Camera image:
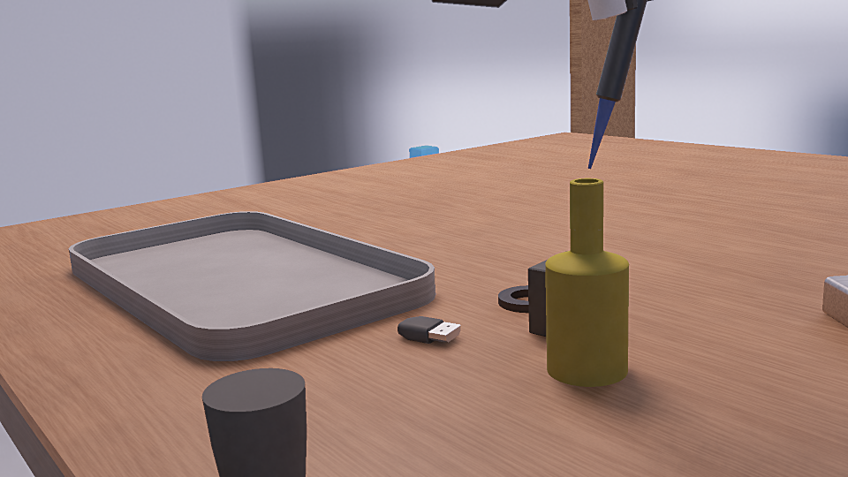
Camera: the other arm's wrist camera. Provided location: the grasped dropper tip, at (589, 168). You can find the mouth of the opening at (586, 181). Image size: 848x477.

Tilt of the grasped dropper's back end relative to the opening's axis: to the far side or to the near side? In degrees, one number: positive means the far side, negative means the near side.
6
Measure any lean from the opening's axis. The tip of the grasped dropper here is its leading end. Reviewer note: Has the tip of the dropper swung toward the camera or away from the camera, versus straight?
The tip has swung 6° toward the camera.
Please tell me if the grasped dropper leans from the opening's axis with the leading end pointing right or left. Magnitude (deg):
15 deg left
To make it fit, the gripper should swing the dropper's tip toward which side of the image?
Right
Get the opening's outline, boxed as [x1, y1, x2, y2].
[574, 178, 598, 183]
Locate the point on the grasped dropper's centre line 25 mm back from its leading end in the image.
(606, 104)
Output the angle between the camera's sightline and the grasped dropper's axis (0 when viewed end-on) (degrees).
86
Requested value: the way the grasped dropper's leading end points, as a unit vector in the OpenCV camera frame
[-0.22, 0.96, 0.19]
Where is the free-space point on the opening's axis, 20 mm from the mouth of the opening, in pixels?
(586, 128)
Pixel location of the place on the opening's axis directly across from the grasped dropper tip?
(586, 169)
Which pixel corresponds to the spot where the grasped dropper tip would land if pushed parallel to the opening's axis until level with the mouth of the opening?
(589, 180)
